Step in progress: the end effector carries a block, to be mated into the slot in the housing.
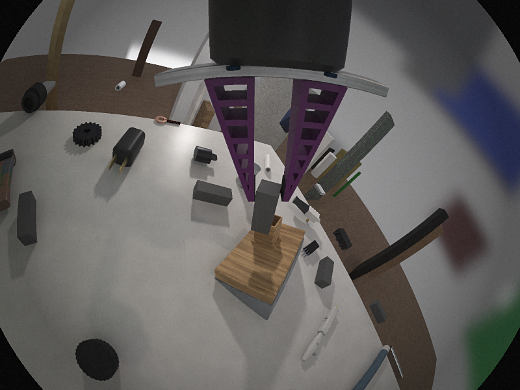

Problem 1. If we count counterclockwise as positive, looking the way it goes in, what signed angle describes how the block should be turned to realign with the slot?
-12°
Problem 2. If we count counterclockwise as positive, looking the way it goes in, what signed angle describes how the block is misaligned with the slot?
12°
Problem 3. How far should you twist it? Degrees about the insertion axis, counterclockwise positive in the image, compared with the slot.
-12
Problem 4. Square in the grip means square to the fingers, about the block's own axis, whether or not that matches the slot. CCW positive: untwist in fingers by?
+17°
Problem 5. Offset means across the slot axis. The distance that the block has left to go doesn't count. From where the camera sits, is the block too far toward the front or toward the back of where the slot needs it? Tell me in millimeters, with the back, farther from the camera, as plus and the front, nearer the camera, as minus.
-16 mm
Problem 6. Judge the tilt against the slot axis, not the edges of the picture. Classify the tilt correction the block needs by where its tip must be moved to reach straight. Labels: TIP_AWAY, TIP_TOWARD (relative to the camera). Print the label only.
TIP_TOWARD
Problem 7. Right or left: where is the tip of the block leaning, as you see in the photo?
left
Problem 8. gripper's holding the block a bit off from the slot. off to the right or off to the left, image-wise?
to the left
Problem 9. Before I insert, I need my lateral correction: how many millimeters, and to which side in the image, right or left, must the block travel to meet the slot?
6 mm, right
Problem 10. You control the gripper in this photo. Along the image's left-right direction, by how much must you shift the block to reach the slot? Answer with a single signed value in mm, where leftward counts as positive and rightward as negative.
-6 mm
